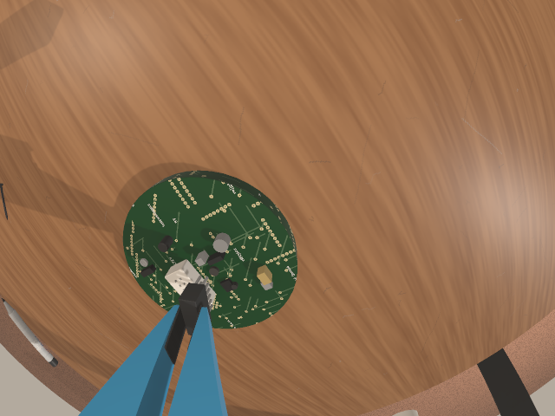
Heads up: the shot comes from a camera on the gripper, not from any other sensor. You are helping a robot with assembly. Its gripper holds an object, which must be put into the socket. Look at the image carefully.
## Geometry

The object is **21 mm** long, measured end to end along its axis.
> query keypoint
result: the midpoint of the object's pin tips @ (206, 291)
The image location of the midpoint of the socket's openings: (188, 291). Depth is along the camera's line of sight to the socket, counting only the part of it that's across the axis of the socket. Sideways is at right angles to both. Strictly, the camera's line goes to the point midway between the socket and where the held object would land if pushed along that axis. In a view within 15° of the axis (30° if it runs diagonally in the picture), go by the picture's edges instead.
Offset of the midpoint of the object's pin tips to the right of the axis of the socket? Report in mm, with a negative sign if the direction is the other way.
8.5
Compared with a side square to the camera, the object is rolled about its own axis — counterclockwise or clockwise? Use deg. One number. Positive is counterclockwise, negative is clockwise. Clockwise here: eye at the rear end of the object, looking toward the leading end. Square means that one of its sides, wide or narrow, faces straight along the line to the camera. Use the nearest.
29
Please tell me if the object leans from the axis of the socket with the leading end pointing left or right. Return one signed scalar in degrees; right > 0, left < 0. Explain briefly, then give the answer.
Leading end at (206, 291)
20 mm back along its center line: (192, 318)
If it were straight, that would be at (195, 320)
The difference has a component of 3.6 px left
At about 2.3 px/mm, that's 3.6 / 2.3 = 1.6 mm
Its rear end leans asin(1.6 / 20) = 5° that way, so its leading end points right
Final answer: 5
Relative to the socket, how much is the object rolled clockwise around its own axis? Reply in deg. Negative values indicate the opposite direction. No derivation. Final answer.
30
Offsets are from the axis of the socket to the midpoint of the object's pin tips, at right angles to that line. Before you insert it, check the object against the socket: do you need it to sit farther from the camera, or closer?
Farther
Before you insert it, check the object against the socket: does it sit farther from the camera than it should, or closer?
Closer
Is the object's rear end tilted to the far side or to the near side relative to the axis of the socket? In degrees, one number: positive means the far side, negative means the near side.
-1
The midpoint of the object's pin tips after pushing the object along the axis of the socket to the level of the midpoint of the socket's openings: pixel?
(210, 280)
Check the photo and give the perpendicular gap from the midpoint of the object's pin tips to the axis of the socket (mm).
17.2
